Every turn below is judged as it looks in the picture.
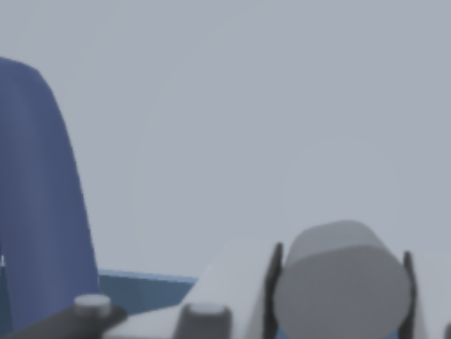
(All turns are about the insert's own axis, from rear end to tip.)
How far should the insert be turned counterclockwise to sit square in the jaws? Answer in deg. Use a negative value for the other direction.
-16.2
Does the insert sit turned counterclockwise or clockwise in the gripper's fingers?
Counterclockwise
